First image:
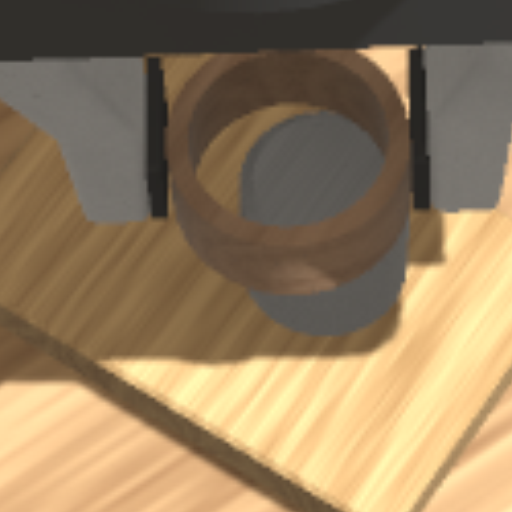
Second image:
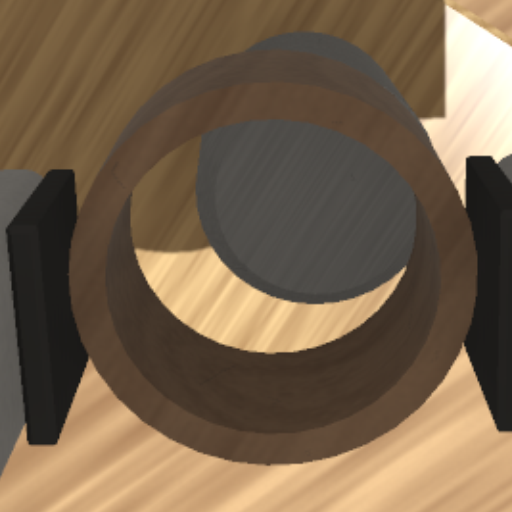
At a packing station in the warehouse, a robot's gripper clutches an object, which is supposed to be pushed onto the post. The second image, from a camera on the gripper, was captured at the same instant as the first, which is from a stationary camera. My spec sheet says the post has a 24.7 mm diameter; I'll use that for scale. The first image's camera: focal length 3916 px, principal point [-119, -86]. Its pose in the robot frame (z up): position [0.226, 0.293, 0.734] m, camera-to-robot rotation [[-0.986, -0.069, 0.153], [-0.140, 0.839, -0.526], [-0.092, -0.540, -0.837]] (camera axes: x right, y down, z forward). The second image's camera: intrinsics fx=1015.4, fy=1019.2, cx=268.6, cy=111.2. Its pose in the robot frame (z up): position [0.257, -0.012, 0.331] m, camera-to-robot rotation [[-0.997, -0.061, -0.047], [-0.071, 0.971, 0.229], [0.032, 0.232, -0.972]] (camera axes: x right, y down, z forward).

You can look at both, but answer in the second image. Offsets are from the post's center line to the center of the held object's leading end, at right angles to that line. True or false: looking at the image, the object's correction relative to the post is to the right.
True

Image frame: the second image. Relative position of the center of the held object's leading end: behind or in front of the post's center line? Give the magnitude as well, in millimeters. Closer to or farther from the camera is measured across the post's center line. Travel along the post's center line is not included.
1.4 mm behind

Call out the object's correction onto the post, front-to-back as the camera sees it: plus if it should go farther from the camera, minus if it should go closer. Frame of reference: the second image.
-1.4 mm
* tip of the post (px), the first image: [324, 178]
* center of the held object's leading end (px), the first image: [292, 189]
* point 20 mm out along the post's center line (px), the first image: [325, 109]
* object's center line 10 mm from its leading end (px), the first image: [289, 155]
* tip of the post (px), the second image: [319, 196]
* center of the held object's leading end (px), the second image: [273, 221]
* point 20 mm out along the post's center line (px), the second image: [340, 275]
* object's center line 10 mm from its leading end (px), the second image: [273, 259]
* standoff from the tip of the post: 0.8 mm
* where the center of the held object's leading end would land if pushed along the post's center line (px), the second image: [272, 218]
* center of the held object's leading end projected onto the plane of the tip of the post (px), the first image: [292, 192]
